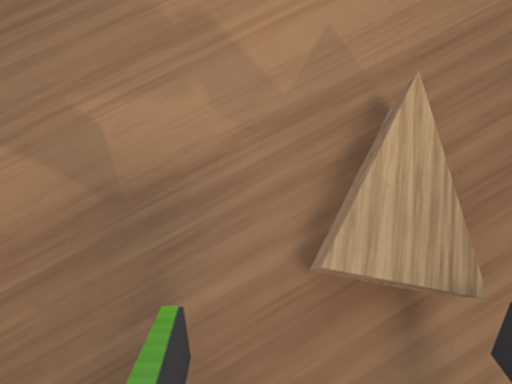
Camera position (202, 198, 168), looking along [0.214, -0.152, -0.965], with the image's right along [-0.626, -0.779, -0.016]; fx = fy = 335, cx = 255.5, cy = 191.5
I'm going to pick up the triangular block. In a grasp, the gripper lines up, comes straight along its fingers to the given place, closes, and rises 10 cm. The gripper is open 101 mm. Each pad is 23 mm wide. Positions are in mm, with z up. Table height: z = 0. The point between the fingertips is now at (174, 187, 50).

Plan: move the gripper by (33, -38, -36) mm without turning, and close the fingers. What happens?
It's held firmly, and lifts cleanly.

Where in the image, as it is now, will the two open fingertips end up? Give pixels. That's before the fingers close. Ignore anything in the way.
(229, 208) and (446, 204)

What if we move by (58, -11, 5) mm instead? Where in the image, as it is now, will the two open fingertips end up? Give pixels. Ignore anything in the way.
(113, 175) and (399, 170)
